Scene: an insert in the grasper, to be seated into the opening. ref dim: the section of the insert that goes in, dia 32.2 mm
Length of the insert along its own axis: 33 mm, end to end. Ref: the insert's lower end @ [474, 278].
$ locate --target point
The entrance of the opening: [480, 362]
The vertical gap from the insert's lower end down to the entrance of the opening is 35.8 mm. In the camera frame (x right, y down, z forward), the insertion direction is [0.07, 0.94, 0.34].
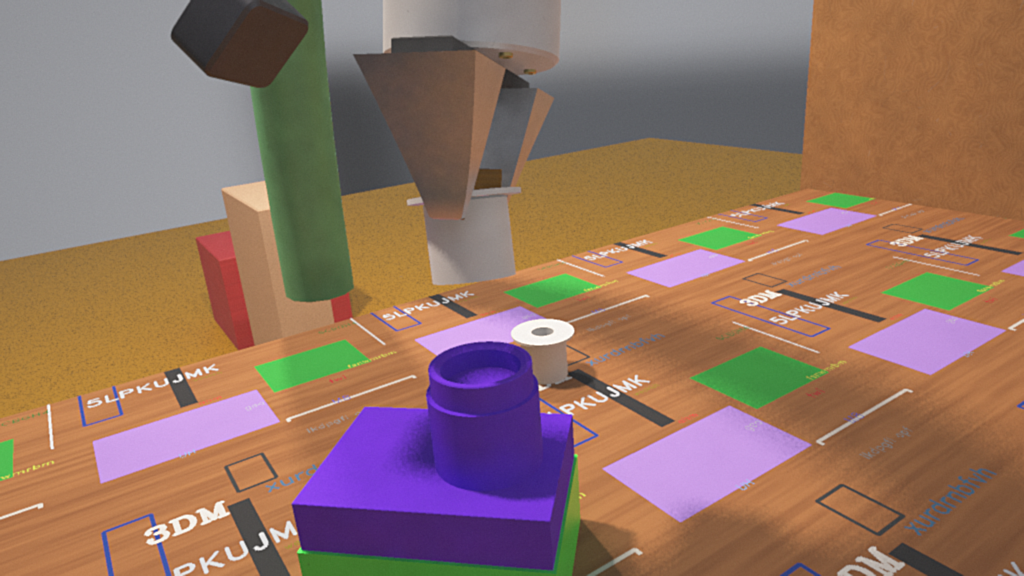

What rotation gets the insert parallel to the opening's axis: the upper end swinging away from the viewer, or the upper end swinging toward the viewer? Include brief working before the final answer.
If it were straight, the insert would be seen about 71° from end-on
It's seen about 85° from end-on
Its upper end leans 85 - 71 = 14° away from the viewer, so its lower end points toward the viewer
=> toward
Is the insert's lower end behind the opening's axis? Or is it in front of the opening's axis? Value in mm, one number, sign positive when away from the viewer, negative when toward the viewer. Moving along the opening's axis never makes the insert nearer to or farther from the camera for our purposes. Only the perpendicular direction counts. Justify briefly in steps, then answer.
Lower end at [474, 278], opening at [480, 362]
Gap along the axis ≈ 35.8 mm
Pushed straight in, it lands at [482, 361]
Its miss has a component of 0.4 px away from the viewer
Scale that way ≈ 1.09 px/mm
Offset = 0.4 / 1.09 = 0.4 mm
=> +0.4
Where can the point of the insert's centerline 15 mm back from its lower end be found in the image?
[469, 239]
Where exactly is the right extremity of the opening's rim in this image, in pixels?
[520, 358]
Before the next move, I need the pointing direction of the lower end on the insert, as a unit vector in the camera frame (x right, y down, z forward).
[0.12, 0.99, 0.10]
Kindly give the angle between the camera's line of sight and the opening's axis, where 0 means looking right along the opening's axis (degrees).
64
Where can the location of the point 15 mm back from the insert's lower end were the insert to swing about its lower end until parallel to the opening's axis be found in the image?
[470, 241]
